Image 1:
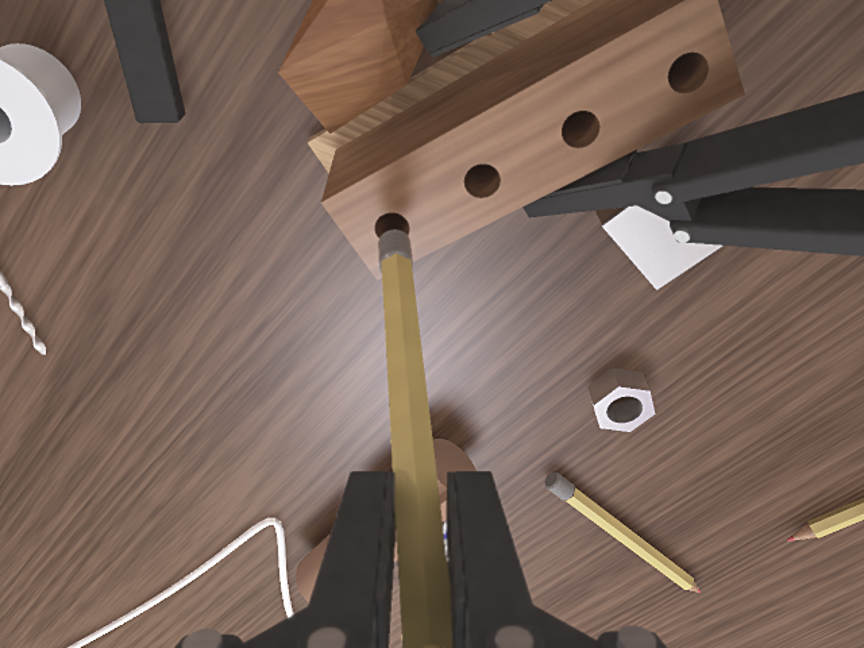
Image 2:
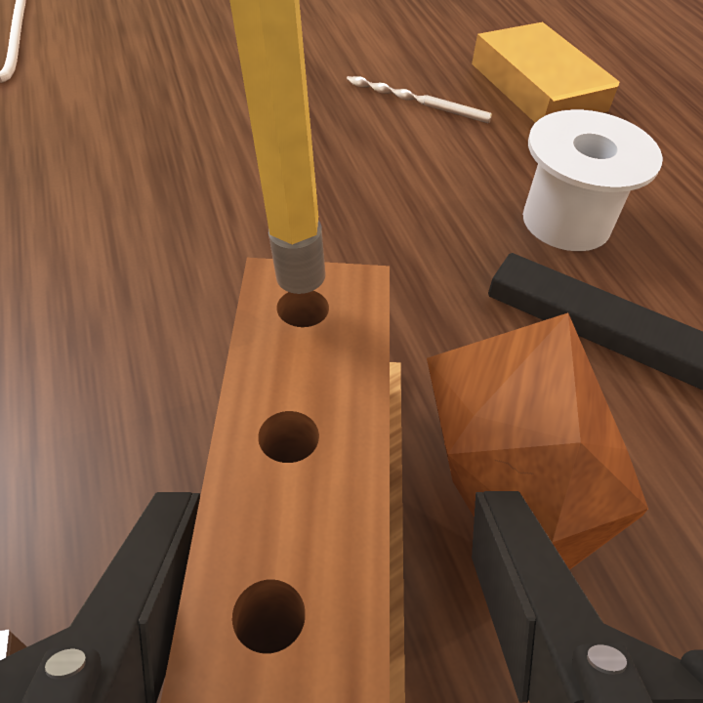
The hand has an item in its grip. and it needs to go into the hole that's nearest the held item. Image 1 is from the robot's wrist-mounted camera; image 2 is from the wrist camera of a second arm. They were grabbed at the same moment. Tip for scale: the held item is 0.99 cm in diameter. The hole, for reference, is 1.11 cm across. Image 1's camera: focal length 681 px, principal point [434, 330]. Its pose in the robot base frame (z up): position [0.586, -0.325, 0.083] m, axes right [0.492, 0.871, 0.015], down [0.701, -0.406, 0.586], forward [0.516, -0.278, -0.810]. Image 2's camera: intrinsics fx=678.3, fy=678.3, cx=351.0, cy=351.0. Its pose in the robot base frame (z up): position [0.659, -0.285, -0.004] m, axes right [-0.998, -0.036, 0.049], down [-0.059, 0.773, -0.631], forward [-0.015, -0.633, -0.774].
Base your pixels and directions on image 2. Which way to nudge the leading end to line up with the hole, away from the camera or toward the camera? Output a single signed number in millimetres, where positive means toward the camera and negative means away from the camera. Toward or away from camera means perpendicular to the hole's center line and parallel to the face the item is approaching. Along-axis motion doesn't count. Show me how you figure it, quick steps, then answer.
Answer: Image 2: leading end at [301, 278], hole at [302, 307]
Image 1: leading end at [394, 242], hole at [392, 228]
Let g be the gap along the axis, d the offset away from image 2's camera, and s the offset to the right in image 2
s ≈ -0.3 mm
In image 2 it looks 5.8 mm out along the axis: 0.68 g + 0.73 d = 5.8
In image 1 it looks 1.0 mm across the axis (right is positive): -0.76 d - 0.65 s = 1.0
Solving: g = 9.7 mm, d = -1.1 mm
So: -1.1
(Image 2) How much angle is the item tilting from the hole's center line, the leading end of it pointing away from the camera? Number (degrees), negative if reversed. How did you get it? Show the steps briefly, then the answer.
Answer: If it were straight, the item would be seen about 45° from end-on
It's seen about 43° from end-on
Its tail end leans 45 - 43 = 2° toward the camera, so its leading end points away from the camera
So: 2
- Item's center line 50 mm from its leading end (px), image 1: [403, 347]
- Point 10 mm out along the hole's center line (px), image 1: [390, 243]
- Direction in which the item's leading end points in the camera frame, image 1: [-0.09, -0.62, 0.78]
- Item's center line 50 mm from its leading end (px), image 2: [269, 36]
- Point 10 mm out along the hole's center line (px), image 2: [302, 273]
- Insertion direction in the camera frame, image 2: [-0.05, 0.63, 0.77]
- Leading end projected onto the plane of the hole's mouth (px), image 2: [301, 311]
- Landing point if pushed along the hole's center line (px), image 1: [395, 227]
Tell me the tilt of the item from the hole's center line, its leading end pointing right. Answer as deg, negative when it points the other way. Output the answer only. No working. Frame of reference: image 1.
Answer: -5
